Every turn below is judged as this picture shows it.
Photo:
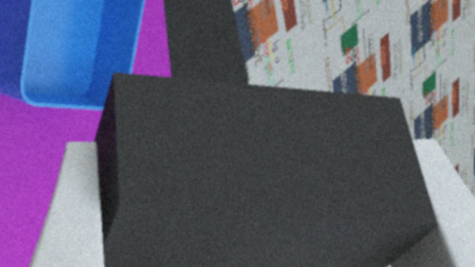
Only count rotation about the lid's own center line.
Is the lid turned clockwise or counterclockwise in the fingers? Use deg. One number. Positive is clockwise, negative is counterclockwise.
6

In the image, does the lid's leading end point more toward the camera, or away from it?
Away
